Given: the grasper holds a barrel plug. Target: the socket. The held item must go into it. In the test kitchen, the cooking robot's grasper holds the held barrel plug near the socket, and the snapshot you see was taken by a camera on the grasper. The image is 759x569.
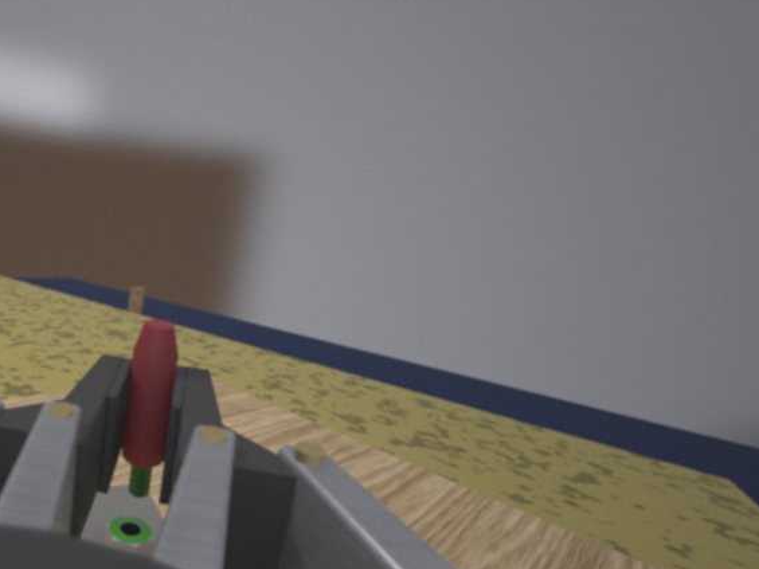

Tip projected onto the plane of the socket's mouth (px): [132, 529]
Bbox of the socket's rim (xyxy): [119, 522, 141, 536]
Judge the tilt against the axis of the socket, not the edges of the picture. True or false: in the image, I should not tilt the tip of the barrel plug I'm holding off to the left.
False
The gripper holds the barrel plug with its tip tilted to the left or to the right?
The tip is tilted to the right.
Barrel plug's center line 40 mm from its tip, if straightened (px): [161, 342]
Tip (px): [138, 493]
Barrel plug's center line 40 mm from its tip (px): [156, 345]
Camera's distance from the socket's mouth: 13.5 cm
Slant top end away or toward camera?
away
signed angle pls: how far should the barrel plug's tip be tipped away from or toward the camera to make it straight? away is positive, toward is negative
-5°
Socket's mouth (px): [130, 529]
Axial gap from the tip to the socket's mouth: 10.3 mm
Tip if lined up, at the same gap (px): [136, 493]
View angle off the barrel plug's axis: 54°
